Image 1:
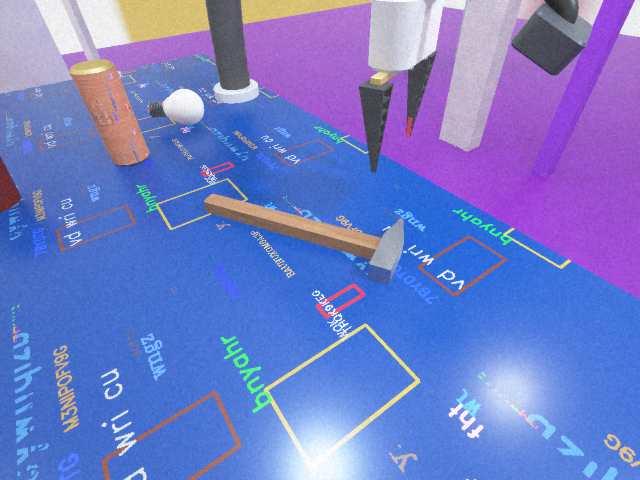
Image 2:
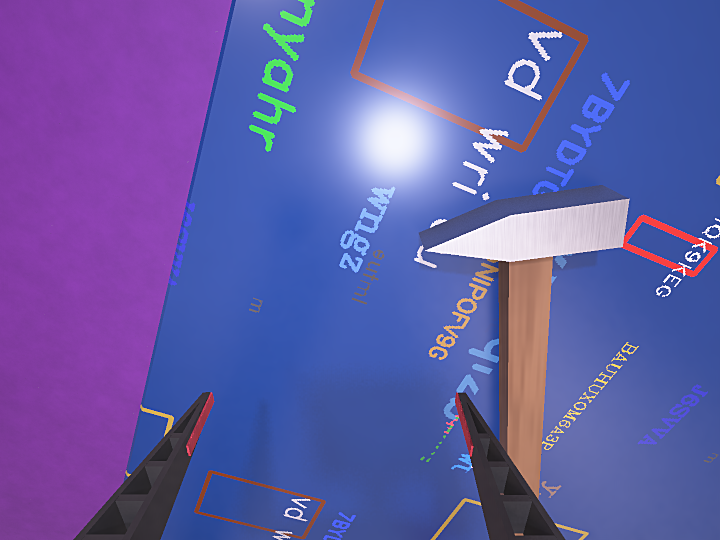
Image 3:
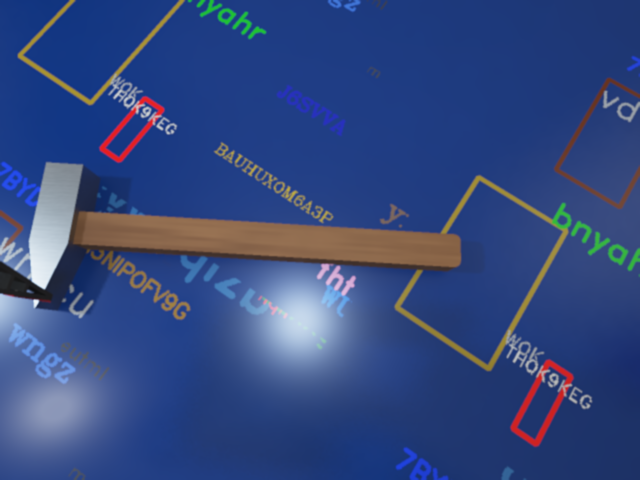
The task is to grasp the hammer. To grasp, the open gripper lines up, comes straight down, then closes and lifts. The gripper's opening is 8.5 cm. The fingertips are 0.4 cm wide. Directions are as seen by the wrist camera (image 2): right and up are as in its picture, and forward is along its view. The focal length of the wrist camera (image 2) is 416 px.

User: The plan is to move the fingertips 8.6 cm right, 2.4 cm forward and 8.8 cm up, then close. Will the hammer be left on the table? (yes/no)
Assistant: yes
